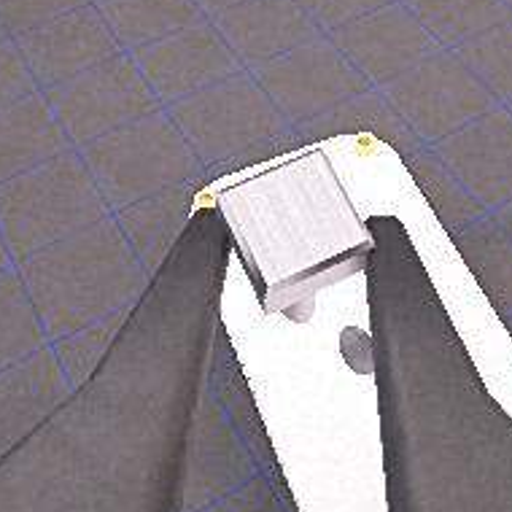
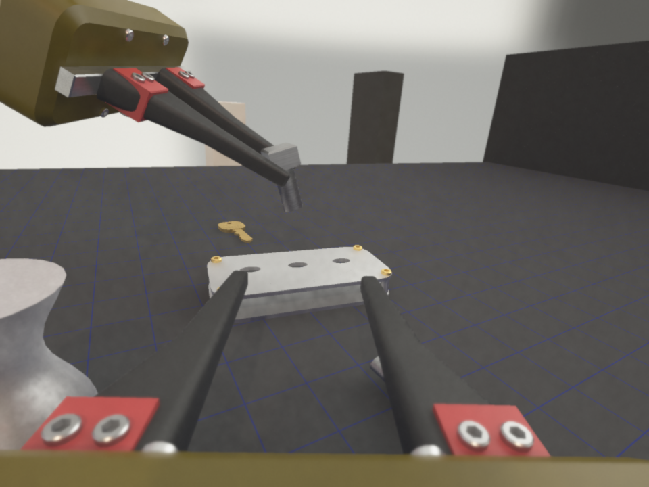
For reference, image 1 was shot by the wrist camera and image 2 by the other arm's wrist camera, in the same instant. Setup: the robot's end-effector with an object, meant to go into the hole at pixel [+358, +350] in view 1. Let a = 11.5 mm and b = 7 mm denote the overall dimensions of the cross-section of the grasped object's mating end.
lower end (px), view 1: x=291, y=292
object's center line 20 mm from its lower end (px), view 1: x=293, y=254
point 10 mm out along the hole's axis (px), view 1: x=356, y=325
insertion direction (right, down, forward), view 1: [0.03, 0.64, 0.77]
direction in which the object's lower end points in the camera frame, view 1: [-0.07, 0.42, 0.90]
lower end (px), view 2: x=293, y=208
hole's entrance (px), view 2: x=297, y=264
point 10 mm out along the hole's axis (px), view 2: x=298, y=249
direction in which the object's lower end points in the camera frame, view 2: [0.19, 0.88, 0.44]
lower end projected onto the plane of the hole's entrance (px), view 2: x=291, y=257
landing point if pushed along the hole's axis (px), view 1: x=305, y=374
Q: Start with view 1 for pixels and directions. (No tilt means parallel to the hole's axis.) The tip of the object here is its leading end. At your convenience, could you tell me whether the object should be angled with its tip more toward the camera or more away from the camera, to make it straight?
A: Toward
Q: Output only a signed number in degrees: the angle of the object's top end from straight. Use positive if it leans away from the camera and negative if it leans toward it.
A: -15
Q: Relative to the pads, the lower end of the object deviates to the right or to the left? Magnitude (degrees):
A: 0°
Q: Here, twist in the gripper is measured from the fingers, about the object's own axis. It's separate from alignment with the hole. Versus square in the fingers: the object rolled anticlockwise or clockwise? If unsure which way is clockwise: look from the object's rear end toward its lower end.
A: anticlockwise
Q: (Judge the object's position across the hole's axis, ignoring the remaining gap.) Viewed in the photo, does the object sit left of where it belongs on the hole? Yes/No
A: Yes
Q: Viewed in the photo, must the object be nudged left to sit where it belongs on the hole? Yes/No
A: No
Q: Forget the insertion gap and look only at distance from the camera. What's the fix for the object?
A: Move it away from the camera.
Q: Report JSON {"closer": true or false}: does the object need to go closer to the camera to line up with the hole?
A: {"closer": false}
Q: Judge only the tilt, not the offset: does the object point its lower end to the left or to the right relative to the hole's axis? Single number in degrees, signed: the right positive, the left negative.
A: -4
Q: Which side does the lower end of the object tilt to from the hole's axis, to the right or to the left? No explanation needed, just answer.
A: left
